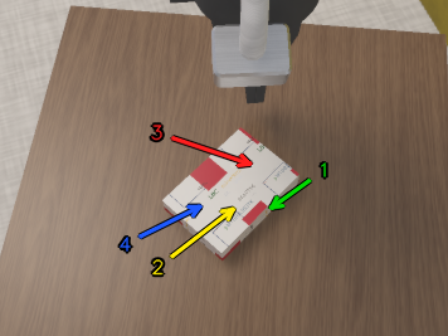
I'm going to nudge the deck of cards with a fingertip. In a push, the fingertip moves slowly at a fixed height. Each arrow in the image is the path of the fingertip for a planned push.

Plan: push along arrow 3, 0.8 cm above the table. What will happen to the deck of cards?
It slides, and turns clockwise by about 35° (seen from above).
